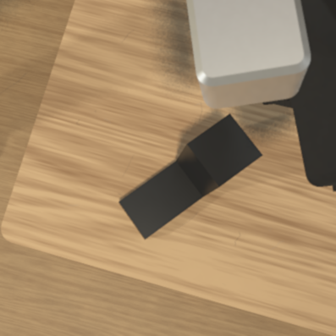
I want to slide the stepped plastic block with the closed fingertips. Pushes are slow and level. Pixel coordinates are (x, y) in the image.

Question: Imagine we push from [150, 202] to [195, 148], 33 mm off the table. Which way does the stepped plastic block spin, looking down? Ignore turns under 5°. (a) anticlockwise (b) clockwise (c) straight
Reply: b
